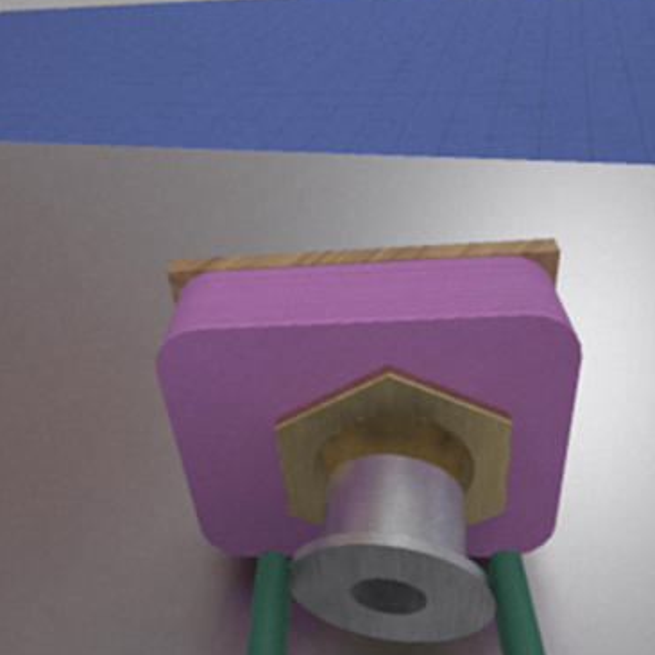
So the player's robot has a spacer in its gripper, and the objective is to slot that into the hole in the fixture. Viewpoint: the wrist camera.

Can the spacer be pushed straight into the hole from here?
Not yet. Tilt the spacer's back end 7° to the right and 7° nearer to the camera, pivoting on its leading end. Move the spacer 1 mm further from the camera. Then slide it straight in.
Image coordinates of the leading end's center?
(394, 494)
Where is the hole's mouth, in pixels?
(392, 472)
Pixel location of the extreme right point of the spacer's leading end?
(464, 500)
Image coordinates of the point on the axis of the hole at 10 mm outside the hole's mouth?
(395, 513)
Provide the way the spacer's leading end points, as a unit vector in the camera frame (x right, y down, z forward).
[0.17, -0.64, 0.75]
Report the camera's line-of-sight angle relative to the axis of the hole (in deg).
49
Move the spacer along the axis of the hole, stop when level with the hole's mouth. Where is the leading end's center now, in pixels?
(392, 469)
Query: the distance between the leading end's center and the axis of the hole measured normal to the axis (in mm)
1
